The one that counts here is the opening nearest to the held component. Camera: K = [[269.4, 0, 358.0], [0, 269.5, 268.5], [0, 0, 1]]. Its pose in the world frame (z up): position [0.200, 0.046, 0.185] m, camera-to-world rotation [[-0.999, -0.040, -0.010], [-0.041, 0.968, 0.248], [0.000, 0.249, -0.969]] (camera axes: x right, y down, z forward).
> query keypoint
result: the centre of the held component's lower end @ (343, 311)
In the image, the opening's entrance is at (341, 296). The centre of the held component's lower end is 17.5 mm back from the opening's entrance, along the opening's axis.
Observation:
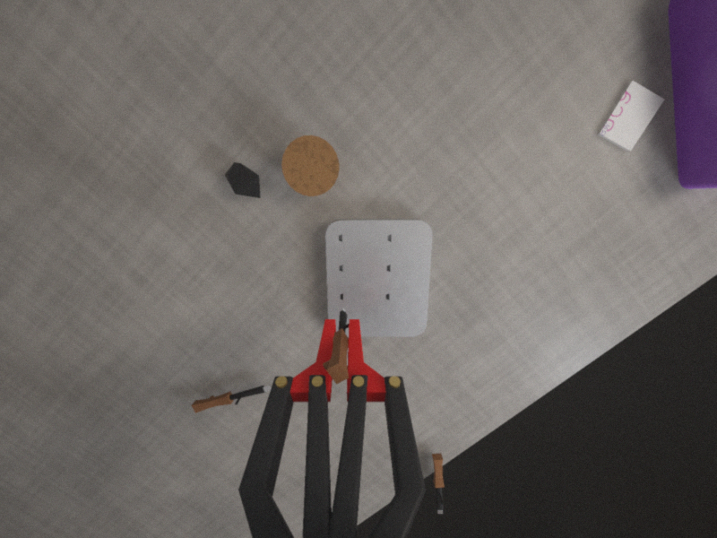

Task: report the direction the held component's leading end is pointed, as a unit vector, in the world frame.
[0.01, 0.00, -1.00]
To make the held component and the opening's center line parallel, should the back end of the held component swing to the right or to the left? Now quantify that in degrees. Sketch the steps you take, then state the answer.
Leading end at (343, 311)
50 mm back along its center line: (339, 355)
If it were straight, that would be at (337, 355)
The difference has a component of 1.5 px to the right
At about 2.24 px/mm, that's 1.5 / 2.24 = 0.7 mm
Its back end leans asin(0.7 / 50) = 1° that way, so its leading end points to the left
=> 1° left
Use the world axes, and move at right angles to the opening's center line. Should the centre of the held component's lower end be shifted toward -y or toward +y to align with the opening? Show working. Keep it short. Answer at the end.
Move to the right ≈ -2.9 mm, along [-0.99, 0.12, 0.00]
Move away from the viewer ≈ -2.5 mm, along [0.12, 0.99, 0.00]
y: -2.9 × 0.12 + -2.5 × 0.99 = -2.8 mm
=> -y
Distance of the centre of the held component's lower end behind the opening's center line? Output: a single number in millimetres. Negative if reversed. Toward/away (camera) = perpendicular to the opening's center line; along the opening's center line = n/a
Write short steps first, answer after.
Leading end at (343, 311), opening at (341, 296)
Gap along the axis ≈ 17.5 mm
Pushed straight in, it lands at (345, 300)
Its miss has a component of 3.5 px away from the viewer
Scale that way ≈ 1.37 px/mm
Offset = 3.5 / 1.37 = 2.6 mm
=> 2.6
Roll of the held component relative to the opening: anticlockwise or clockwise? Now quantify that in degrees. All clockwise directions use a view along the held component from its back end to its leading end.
Unclear from this view: somewhere between 16° anticlockwise and 55° anticlockwise. I'd look again from closer, or from another side.
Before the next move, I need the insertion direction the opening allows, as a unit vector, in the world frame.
[0.00, 0.00, -1.00]
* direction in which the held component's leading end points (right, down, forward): [-0.01, -0.25, 0.97]
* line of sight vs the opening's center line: 21°
